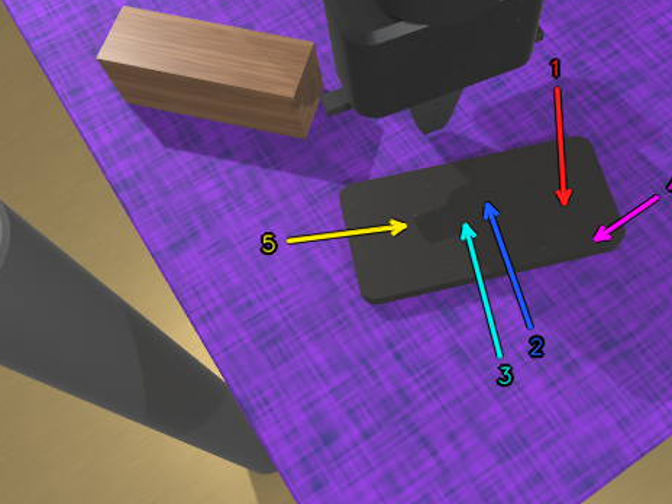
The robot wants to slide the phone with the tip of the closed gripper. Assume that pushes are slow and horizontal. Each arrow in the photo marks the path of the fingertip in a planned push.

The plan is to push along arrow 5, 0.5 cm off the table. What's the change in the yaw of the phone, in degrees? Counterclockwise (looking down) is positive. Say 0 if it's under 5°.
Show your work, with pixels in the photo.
The push goes from (288, 240) to (404, 226).
In the photo, it goes mostly right.
The center of mass is at (479, 217).
The push's line passes through the center of mass.
Pushing right, through the center of mass, slides it with almost no turn.
Answer: 0
